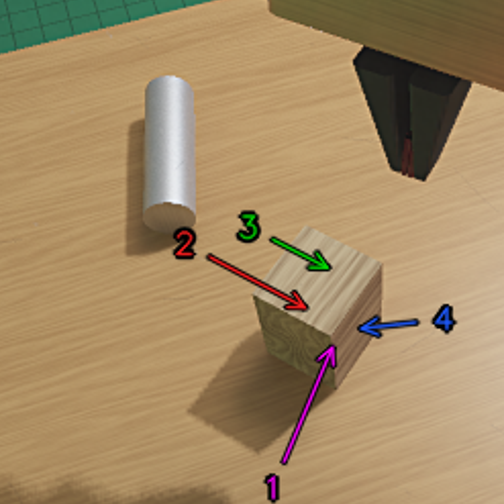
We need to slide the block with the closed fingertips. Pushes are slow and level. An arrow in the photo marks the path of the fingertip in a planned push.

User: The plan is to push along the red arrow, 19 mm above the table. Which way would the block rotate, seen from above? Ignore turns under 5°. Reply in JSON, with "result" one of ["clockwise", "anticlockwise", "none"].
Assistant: {"result": "none"}
